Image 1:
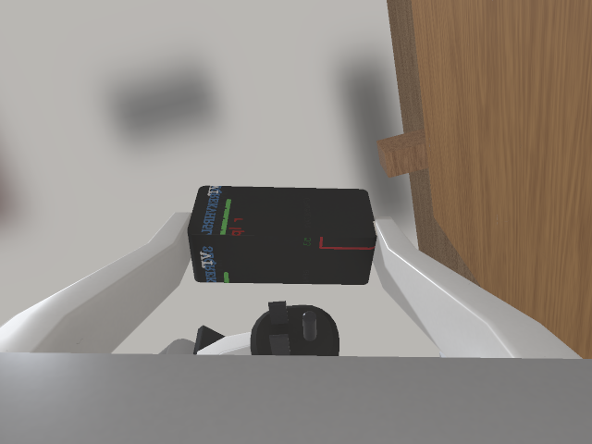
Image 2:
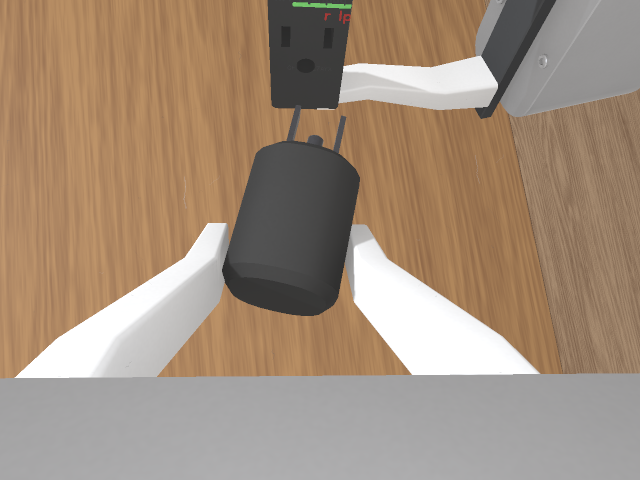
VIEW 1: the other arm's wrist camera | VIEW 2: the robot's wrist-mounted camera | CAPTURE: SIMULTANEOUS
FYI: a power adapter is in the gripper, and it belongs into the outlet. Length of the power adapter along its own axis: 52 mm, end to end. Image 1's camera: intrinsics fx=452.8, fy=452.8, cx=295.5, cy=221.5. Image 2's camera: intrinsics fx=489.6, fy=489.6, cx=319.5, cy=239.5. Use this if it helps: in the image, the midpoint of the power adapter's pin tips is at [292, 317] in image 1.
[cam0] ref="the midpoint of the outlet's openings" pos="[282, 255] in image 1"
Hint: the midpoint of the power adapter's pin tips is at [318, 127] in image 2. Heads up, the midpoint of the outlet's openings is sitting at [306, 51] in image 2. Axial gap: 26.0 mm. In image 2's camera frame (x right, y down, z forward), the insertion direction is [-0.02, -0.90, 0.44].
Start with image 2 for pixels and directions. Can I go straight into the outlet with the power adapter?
Not yet. Tilt the power adapter's back end 12.4° right and 3.5° to the near side, pivoting on its tip. Turn it 3.3° counterclockwise, as seen from its back end. Move the power adapter 3.1 mm left and 4.0 mm to the near side. Then guide it straight in.
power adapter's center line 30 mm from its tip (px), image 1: [295, 353]
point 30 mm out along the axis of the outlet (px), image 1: [281, 317]
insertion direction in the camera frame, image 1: [0.03, -0.78, -0.62]
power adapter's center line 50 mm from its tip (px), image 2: [279, 290]
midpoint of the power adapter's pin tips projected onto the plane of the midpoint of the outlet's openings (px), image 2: [316, 61]
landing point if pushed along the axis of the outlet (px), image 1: [295, 263]
